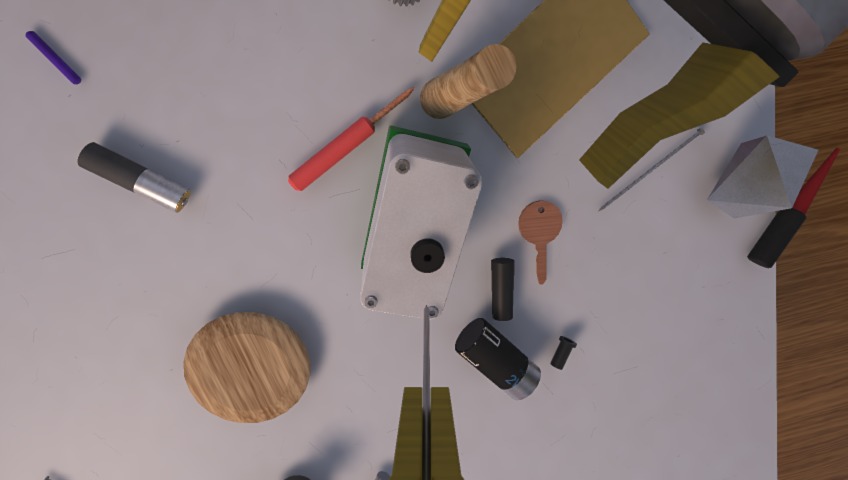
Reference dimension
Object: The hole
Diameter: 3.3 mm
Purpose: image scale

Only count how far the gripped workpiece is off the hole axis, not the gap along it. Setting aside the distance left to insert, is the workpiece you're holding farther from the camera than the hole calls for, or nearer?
Nearer
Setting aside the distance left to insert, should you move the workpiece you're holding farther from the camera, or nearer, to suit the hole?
Farther
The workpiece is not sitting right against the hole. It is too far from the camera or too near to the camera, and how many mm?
Too near to the camera, by 1.4 mm.
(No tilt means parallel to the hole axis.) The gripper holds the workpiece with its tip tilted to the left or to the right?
The tip is tilted to the right.
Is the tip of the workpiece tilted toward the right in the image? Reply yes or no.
yes
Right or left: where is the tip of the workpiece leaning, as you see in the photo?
right
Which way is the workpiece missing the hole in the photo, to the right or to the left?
It's missing it to the left.
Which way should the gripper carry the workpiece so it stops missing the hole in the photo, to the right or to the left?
It should carry it to the right.
